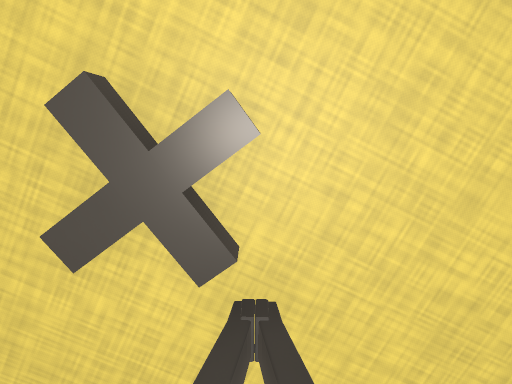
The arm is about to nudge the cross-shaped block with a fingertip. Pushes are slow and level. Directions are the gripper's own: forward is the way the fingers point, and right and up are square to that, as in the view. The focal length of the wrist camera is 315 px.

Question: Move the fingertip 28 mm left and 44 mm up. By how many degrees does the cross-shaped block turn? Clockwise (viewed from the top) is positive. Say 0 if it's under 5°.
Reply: 0
